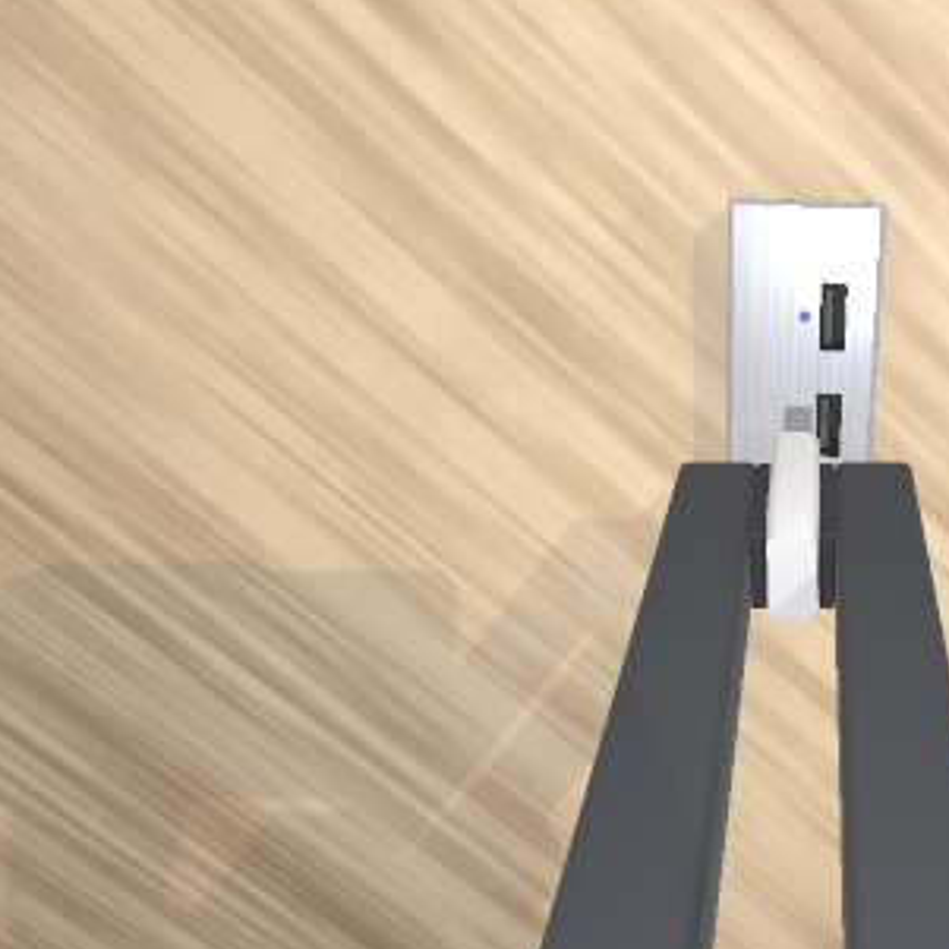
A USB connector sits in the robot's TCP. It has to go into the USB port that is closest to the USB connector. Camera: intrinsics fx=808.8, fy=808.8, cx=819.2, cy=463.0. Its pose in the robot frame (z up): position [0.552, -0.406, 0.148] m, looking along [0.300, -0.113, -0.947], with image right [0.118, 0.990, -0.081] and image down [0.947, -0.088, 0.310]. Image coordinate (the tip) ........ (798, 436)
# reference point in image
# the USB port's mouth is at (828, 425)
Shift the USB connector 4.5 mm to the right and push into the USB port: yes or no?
No. Tilt the USB connector's rear end 8° to the left and 11° toward the viewer, pivoting on its tip. Then make that move, and guide it straight in.

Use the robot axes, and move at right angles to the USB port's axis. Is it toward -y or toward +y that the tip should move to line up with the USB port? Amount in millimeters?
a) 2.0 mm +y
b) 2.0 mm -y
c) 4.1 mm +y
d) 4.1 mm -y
c

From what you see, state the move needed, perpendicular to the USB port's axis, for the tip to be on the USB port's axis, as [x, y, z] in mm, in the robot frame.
[1.9, 4.1, 0.0]

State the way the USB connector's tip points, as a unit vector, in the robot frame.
[-0.22, -0.05, -0.97]

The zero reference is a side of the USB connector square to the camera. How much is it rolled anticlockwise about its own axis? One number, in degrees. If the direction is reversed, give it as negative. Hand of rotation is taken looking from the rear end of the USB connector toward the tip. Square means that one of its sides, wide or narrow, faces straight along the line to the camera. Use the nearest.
3

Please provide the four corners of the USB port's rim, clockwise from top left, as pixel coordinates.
(817, 393), (842, 394), (839, 457), (814, 455)

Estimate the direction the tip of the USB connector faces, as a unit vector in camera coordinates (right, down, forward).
[0.00, -0.51, 0.86]

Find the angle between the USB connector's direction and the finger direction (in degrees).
0

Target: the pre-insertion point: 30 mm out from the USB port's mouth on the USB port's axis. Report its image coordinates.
(814, 477)

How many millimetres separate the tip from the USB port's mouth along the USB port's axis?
12.7 mm

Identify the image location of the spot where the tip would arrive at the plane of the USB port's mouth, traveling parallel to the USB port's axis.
(805, 417)

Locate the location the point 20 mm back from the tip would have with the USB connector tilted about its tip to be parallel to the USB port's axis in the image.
(784, 473)
